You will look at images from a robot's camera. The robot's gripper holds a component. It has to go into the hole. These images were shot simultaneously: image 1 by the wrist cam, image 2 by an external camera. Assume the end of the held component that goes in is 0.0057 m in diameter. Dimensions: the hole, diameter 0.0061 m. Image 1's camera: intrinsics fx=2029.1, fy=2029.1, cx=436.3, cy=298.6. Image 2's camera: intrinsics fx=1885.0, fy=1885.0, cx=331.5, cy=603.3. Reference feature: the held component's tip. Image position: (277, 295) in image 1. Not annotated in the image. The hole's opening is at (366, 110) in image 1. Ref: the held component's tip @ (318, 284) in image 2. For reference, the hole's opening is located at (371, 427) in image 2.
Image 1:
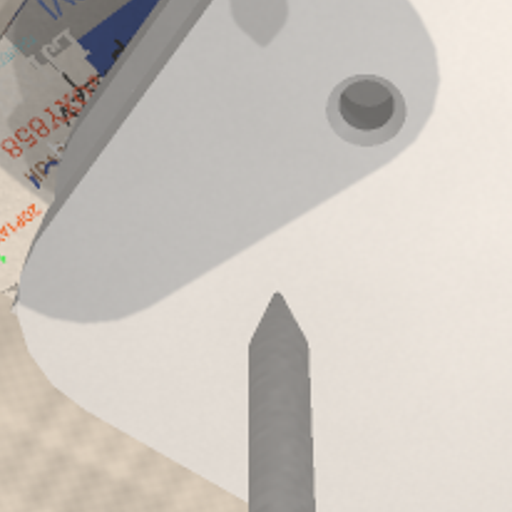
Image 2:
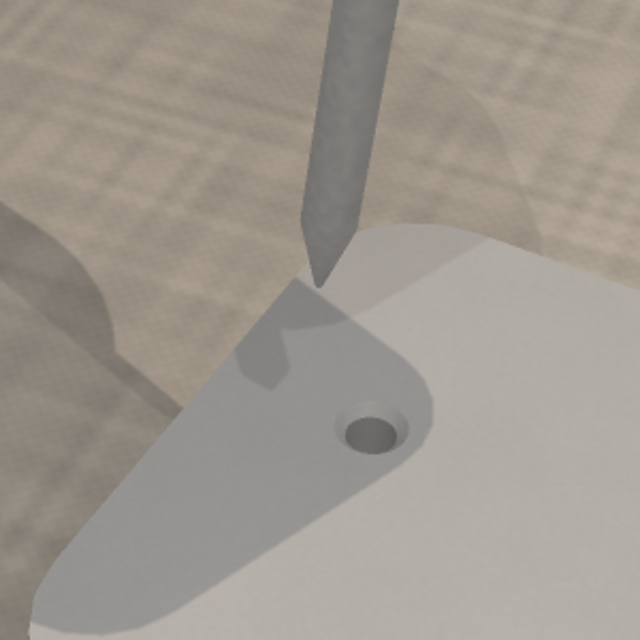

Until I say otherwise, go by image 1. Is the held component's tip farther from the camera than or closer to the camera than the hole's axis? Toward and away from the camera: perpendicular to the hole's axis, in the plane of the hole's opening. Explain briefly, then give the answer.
Image 1: tip at (277, 295), hole at (366, 110)
Image 2: tip at (318, 284), hole at (371, 427)
Let g be the gap along the axis, d the offset away from image 1's camera, and s the offset to the right in image 1
s ≈ -7.2 mm
In image 1 it looks 18.7 mm out along the axis: 0.44 g + 0.9 d + 0.03 s = 18.7
In image 2 it looks 14.0 mm out along the axis: 0.71 g - 0.7 d + 0.07 s = 14.0
Solving: g = 27.8 mm, d = 7.4 mm
Answer: Farther

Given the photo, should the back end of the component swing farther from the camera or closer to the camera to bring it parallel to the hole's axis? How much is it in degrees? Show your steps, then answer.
Tip at (277, 295)
20 mm back along its center line: (280, 426)
If it were straight, that would be at (262, 411)
The difference has a component of 14.5 px farther from the camera
At about 9.1 px/mm, that's 14.5 / 9.1 = 1.6 mm
Its back end leans asin(1.6 / 20) = 5° that way, so its tip points closer to the camera
Answer: 5° closer

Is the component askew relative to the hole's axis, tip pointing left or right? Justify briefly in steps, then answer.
Tip at (277, 295)
20 mm back along its center line: (280, 426)
If it were straight, that would be at (262, 411)
The difference has a component of 19.1 px right
At about 11.12 px/mm, that's 19.1 / 11.12 = 1.7 mm
Its back end leans asin(1.7 / 20) = 5° that way, so its tip points left
Answer: Left

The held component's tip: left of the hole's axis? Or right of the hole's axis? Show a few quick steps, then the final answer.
Tip at (277, 295), hole at (366, 110)
Gap along the axis ≈ 27.7 mm
Pushed straight in, it lands at (294, 164)
Its miss has a component of 66.1 px left
Scale that way ≈ 9.18 px/mm
Offset = 66.1 / 9.18 = 7.2 mm
Answer: Left
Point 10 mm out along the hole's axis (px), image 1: (363, 153)
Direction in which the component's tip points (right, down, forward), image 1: [-0.08, -0.59, 0.80]
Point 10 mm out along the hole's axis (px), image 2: (376, 363)
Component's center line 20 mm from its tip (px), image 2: (344, 131)
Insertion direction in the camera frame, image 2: [-0.04, 0.64, 0.76]
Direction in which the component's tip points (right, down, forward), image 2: [-0.12, 0.58, 0.81]
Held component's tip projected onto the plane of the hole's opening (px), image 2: (311, 474)

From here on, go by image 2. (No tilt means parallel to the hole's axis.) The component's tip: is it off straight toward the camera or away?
Away, by 4°.

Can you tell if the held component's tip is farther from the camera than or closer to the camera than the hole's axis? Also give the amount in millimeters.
8.0 mm closer

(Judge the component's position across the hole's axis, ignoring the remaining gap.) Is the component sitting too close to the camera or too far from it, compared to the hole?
Too close
